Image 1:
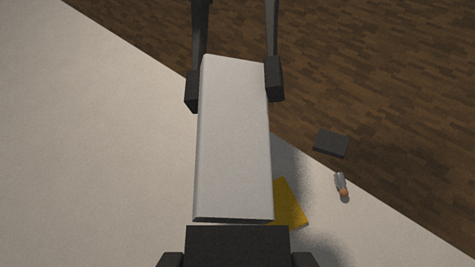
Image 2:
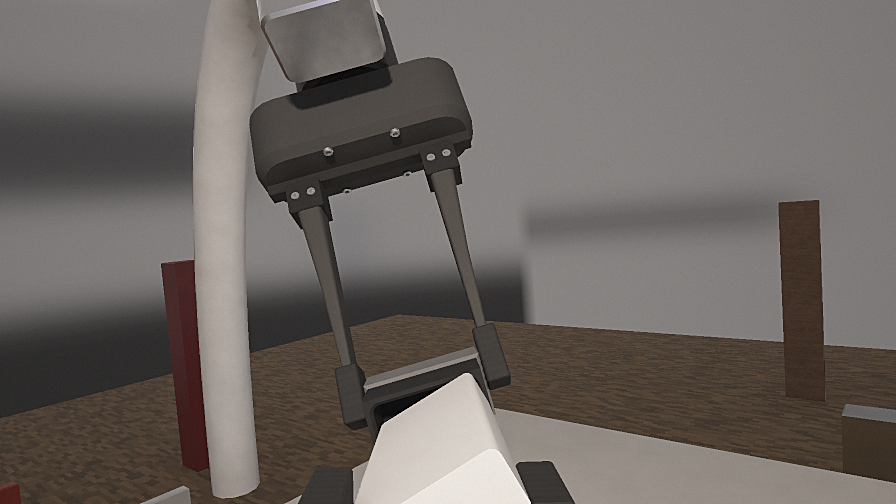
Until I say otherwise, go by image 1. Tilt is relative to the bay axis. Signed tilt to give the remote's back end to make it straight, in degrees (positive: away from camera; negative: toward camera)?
+2.8°
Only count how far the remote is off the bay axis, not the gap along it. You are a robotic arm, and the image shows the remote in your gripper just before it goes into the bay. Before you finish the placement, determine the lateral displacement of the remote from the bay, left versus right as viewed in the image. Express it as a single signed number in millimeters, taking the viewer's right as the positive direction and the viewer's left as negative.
-2.3 mm
